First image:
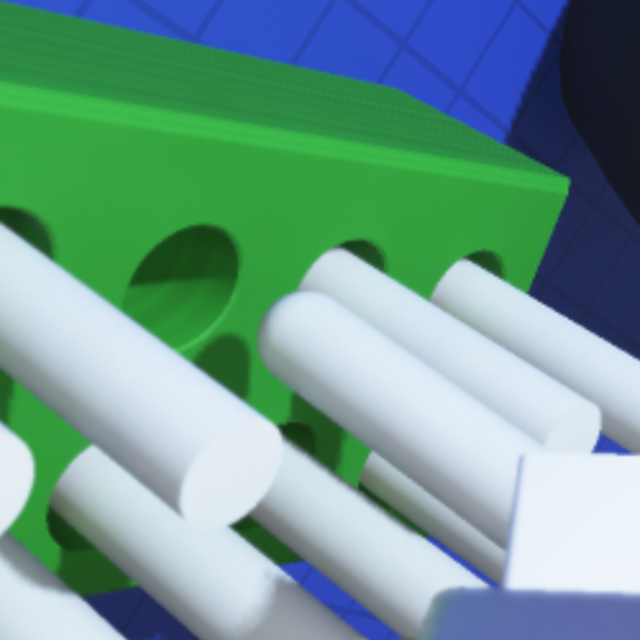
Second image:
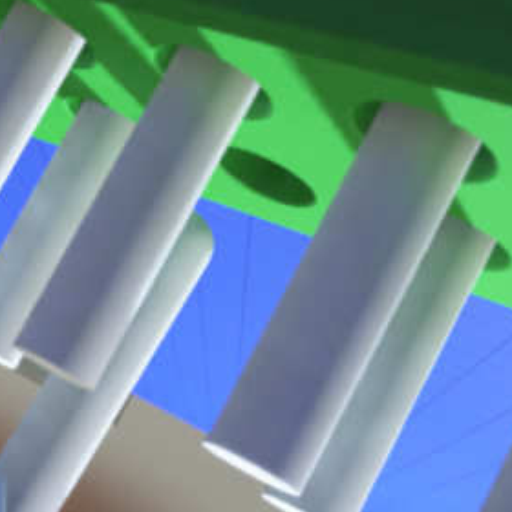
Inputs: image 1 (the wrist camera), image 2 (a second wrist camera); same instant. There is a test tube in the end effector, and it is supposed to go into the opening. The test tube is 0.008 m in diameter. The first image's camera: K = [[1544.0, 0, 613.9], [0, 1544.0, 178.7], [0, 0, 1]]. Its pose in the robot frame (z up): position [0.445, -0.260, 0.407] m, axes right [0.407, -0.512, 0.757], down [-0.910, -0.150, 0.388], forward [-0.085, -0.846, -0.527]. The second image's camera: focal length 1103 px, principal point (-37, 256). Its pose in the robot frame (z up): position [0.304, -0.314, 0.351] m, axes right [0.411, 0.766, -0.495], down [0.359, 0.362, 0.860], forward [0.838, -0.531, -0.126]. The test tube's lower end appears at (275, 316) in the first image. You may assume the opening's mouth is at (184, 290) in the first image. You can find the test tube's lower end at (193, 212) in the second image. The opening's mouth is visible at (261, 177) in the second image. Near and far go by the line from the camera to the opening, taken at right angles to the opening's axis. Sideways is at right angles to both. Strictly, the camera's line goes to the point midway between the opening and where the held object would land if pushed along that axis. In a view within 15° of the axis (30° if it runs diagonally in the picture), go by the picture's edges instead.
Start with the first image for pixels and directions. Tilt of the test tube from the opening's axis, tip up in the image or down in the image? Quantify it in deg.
2° up
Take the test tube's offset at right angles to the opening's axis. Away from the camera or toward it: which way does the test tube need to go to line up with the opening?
toward
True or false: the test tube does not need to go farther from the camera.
True
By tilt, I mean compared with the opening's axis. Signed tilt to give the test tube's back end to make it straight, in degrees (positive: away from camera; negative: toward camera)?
-3°
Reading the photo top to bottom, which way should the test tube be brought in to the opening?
Toward the bottom
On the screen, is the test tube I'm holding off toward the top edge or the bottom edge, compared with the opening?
top
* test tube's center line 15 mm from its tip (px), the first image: (395, 404)
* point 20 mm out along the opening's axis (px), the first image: (340, 398)
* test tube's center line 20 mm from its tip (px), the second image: (97, 370)
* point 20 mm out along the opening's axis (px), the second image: (171, 343)
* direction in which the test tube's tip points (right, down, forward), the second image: [0.54, -0.83, 0.14]
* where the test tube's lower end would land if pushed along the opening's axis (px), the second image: (219, 164)
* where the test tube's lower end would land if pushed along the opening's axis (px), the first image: (231, 286)
